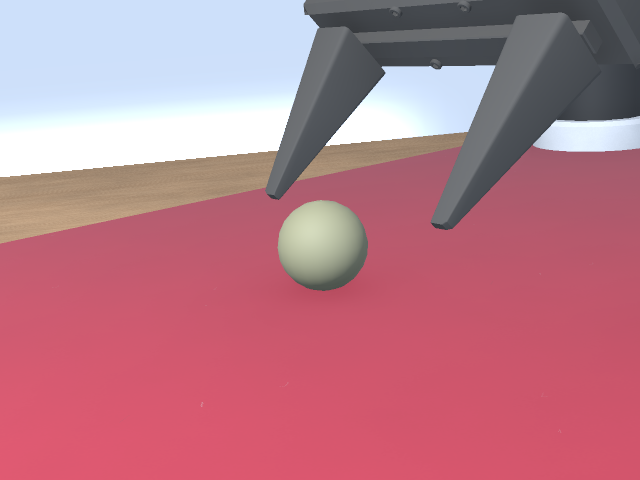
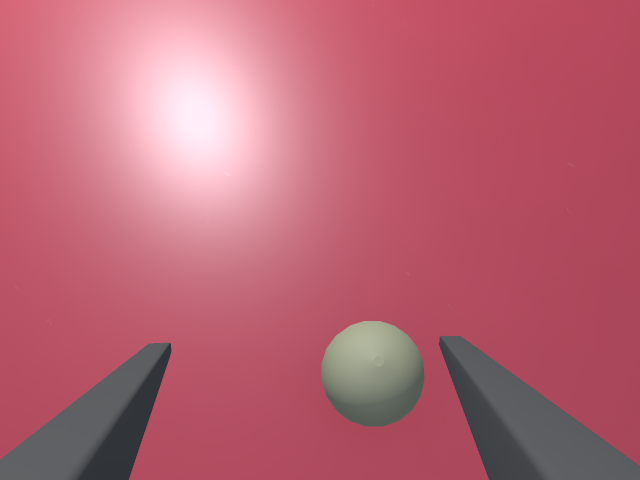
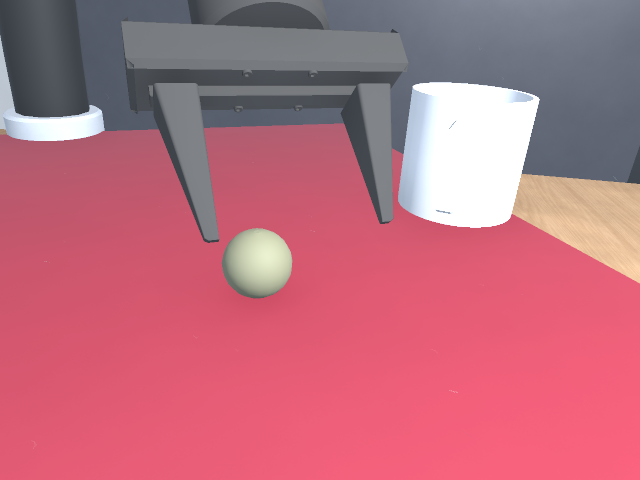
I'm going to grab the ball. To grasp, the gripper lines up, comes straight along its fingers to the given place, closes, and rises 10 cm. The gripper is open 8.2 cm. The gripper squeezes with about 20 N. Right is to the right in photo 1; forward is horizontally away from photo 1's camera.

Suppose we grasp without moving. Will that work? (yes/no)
no
